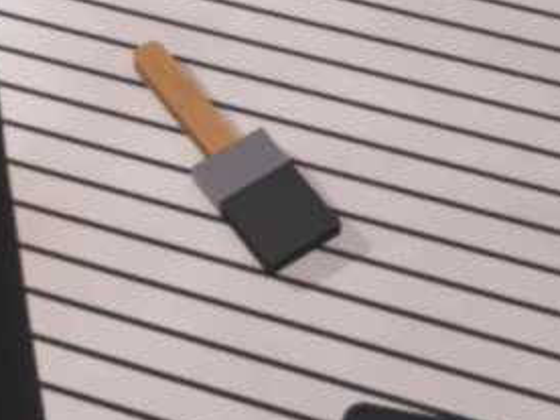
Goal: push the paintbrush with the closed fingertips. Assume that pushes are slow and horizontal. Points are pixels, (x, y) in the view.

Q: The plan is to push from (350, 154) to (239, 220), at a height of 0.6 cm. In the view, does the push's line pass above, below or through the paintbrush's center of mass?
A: Below it

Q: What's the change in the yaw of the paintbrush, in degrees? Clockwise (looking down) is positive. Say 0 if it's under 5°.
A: 31
